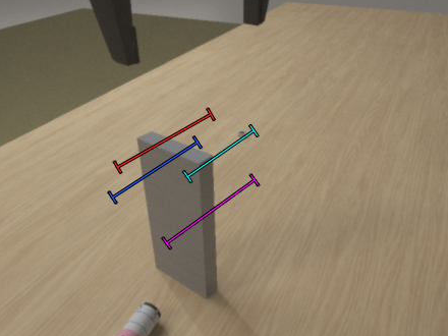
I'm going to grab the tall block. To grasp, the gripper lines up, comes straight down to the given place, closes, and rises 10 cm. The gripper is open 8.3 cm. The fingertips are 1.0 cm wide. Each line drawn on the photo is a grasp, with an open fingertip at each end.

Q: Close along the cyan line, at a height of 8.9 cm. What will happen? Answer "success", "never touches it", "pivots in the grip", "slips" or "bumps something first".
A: bumps something first
